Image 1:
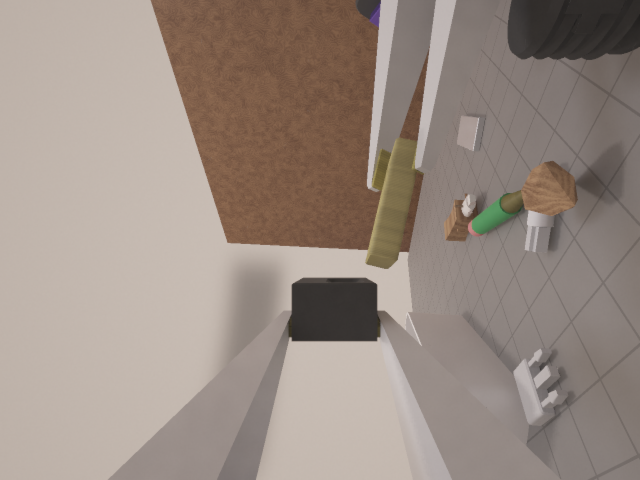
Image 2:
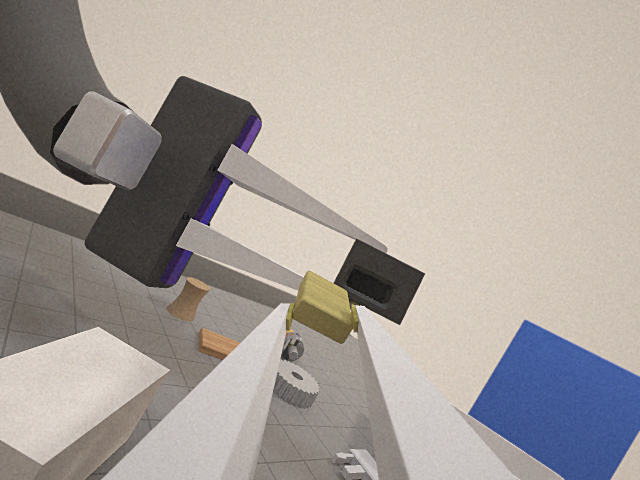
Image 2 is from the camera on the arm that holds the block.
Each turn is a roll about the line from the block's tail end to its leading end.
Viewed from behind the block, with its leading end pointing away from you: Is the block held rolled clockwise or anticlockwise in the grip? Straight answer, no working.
clockwise

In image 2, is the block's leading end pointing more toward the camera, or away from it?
away

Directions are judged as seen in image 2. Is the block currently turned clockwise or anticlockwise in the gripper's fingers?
clockwise
